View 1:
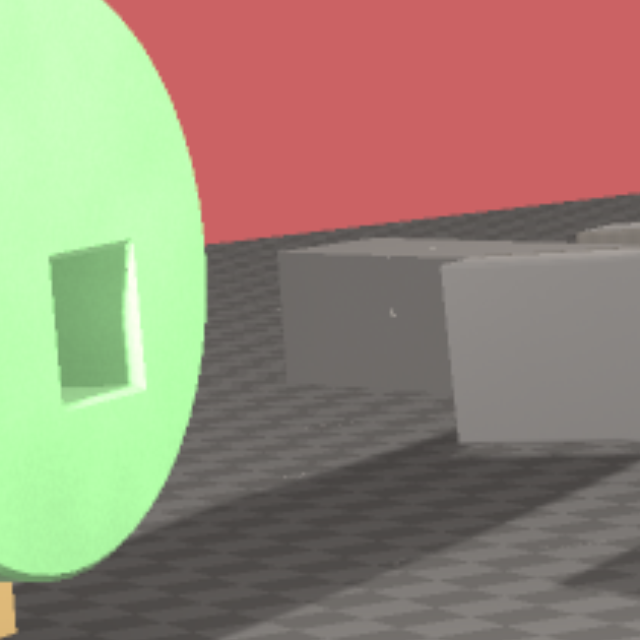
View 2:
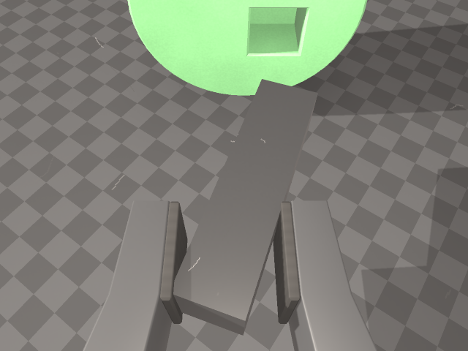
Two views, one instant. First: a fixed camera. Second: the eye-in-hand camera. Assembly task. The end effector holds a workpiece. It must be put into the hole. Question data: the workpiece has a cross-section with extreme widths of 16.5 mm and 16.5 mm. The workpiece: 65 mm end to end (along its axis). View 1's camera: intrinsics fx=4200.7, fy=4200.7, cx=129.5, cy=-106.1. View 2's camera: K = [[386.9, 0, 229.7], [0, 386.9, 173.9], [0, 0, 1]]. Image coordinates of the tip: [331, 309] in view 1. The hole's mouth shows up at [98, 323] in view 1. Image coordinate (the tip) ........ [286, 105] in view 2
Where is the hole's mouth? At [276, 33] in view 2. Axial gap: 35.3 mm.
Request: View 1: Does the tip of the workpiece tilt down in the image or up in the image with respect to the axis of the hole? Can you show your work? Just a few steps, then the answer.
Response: Tip at [331, 309]
10 mm back along its center line: [383, 311]
If it were straight, that would be at [400, 307]
The difference has a component of 4.3 px down in the image
At about 7.99 px/mm, that's 4.3 / 7.99 = 0.5 mm
Its back end leans asin(0.5 / 10) = 3° that way, so its tip points up in the image
Answer: up
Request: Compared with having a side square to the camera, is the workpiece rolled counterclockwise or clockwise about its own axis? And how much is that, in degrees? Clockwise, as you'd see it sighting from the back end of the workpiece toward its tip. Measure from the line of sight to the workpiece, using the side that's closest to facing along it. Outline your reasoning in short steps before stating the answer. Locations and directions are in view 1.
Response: Across its tip, its midline runs from [326, 244] to [336, 374]
Square to the camera, that would run from [334, 244] to [328, 374]
So it's rolled about 9° counterclockwise
Answer: counterclockwise, 9°
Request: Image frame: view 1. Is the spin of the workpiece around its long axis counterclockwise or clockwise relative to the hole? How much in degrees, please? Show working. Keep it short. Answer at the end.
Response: Across its tip, its midline runs from [326, 244] to [336, 374]
Matched to the hole, that would run from [326, 244] to [336, 374]
So it's rolled about 0°
Answer: 0°
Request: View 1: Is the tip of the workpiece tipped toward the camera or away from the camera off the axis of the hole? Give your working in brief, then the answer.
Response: If it were straight, the workpiece would be seen about 60° from end-on
It's seen about 41° from end-on
Its back end leans 60 - 41 = 19° toward the camera, so its tip points away from the camera
Answer: away
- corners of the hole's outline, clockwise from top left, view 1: [52, 260], [130, 245], [142, 385], [65, 405]
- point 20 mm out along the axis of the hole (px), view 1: [227, 319]
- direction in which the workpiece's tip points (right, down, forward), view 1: [-0.61, 0.05, 0.79]
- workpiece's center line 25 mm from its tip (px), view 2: [261, 171]
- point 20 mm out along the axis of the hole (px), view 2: [280, 72]
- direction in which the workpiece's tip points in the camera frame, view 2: [0.33, -0.80, 0.50]
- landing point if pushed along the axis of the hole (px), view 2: [278, 31]
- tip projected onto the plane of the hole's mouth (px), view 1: [100, 317]
